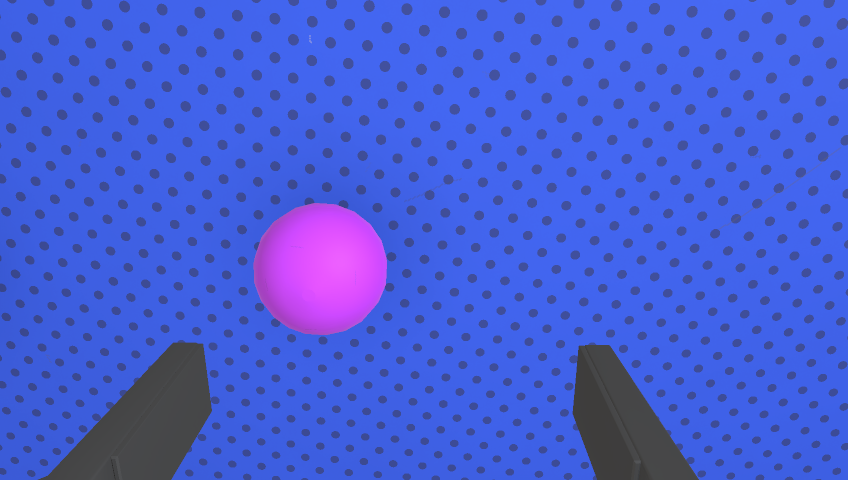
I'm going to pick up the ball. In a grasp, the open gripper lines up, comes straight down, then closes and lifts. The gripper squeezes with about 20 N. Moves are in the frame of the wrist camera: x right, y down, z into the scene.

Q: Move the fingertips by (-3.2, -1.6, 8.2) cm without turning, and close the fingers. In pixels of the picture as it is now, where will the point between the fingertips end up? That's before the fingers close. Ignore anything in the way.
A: (318, 286)

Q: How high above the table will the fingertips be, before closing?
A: 3.1 cm

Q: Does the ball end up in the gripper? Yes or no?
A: Yes

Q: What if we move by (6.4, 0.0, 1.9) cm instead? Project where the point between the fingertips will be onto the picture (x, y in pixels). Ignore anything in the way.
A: (626, 363)

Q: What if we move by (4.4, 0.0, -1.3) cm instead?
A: (582, 391)

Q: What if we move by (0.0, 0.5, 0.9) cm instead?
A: (392, 390)
